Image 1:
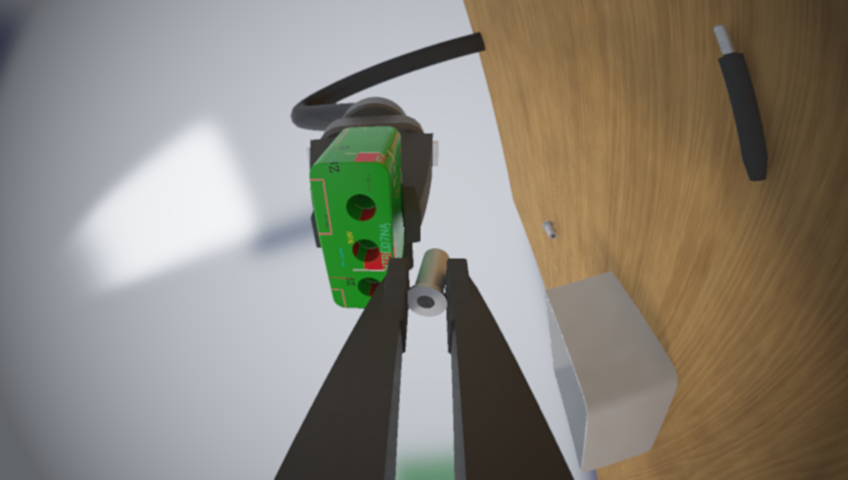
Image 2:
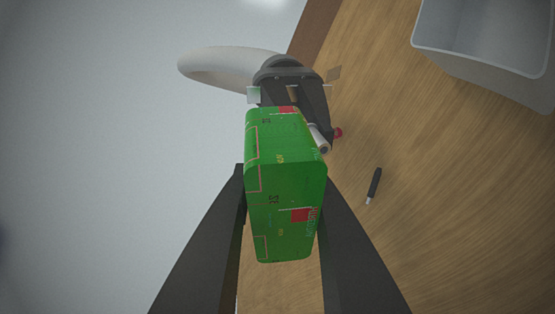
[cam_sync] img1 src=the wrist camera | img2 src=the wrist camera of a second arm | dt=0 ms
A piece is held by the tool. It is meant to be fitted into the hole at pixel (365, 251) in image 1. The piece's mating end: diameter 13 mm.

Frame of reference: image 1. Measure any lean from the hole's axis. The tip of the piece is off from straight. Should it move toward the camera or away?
away

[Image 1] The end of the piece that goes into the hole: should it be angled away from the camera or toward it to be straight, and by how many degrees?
Away from the camera, 2.1°

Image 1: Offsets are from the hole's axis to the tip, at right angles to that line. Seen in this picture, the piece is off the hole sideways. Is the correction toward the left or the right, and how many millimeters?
Toward the left, 34.4 mm

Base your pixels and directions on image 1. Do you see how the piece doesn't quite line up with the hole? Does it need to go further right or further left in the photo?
It needs to go further left.

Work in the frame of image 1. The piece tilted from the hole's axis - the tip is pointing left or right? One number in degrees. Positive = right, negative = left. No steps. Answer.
9.5

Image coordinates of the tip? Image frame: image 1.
(436,259)

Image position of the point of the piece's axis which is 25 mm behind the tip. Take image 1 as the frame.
(427,295)

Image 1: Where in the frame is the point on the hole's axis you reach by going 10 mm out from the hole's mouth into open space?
(362,263)

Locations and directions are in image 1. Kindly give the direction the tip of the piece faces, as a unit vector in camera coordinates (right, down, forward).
[0.17, -0.55, 0.82]

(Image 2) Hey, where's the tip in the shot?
(323,150)

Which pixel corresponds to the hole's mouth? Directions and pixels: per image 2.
(280,158)

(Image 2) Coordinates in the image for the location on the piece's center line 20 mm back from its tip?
(313,137)

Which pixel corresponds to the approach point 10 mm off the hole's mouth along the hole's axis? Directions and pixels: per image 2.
(278,150)

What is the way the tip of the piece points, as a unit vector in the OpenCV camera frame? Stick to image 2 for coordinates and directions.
[0.29, 0.57, -0.77]

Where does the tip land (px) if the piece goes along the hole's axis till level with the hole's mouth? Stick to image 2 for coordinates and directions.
(325,153)

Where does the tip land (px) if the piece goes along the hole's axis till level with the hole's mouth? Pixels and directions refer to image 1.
(436,254)
